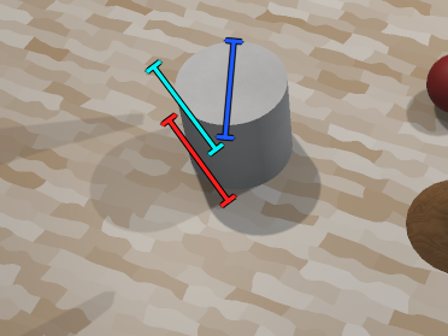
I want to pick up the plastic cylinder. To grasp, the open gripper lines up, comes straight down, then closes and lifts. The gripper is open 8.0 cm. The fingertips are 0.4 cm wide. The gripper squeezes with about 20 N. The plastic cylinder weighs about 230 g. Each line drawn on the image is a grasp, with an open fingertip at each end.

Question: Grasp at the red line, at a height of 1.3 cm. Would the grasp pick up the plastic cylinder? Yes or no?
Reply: No
